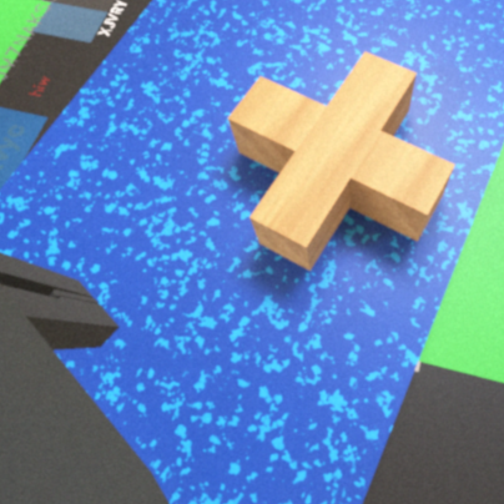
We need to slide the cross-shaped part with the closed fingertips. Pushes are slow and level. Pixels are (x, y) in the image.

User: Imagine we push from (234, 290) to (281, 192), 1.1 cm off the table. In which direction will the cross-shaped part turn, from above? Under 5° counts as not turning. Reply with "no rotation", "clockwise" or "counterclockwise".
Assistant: clockwise
